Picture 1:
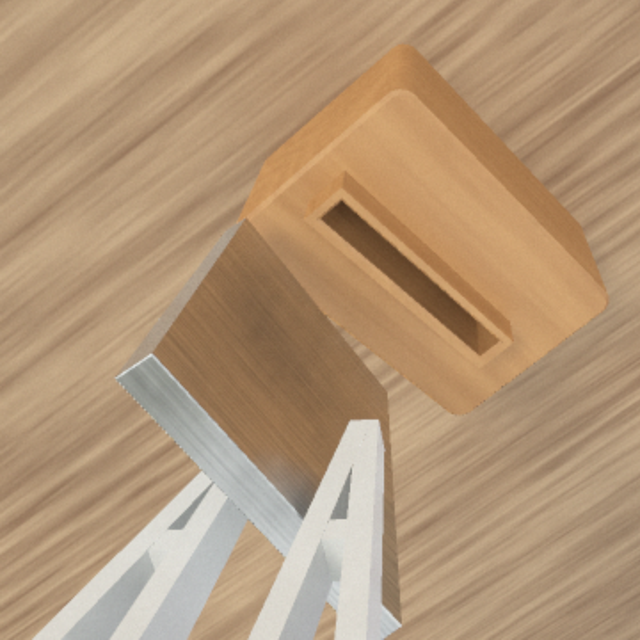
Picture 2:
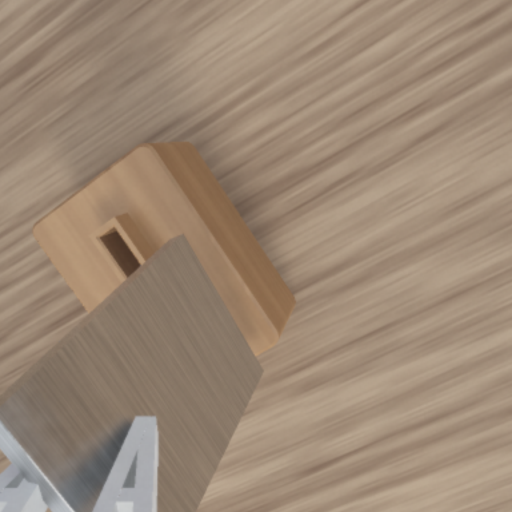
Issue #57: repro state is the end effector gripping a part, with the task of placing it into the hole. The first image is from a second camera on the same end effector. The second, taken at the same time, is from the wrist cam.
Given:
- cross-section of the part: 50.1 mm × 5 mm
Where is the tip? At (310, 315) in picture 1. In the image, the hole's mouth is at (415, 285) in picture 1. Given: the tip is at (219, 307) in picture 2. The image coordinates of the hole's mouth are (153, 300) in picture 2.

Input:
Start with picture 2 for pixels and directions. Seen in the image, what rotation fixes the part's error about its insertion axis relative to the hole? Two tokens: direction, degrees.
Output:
anticlockwise 9
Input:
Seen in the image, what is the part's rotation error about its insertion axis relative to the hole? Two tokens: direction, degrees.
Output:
clockwise 9
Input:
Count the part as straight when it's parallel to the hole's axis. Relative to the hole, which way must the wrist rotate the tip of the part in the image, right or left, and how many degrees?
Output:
Left, 6 degrees
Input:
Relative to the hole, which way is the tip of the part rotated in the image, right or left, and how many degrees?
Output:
Right, 6 degrees
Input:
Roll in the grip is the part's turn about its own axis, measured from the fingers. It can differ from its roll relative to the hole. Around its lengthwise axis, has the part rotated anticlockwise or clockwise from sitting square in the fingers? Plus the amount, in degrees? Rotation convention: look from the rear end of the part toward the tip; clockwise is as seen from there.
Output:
Anticlockwise, 27°
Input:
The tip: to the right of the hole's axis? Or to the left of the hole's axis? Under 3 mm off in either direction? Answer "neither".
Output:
Right
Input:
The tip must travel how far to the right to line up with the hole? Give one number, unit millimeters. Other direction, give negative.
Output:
-23
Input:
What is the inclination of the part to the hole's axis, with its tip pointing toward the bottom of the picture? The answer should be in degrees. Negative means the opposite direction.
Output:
-14
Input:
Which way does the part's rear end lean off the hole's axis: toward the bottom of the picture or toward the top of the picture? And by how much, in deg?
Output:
Down, 14°
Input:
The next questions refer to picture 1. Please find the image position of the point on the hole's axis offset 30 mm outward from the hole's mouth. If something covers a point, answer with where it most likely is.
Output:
(414, 367)
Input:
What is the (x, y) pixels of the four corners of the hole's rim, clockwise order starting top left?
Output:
(319, 220), (341, 201), (500, 342), (480, 358)
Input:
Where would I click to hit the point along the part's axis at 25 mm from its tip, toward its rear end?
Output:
(301, 359)
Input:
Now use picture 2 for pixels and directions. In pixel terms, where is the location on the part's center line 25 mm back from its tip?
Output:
(184, 356)
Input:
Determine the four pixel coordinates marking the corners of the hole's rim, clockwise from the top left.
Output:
(98, 237), (113, 227), (207, 361), (191, 371)
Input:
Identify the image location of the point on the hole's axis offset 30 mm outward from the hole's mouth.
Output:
(108, 334)
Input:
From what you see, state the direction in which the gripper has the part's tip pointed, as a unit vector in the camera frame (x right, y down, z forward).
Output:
[0.26, -0.45, 0.85]
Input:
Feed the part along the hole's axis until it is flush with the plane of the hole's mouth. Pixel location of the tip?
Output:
(223, 302)
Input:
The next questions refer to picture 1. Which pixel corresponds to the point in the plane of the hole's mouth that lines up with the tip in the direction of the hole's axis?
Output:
(313, 303)
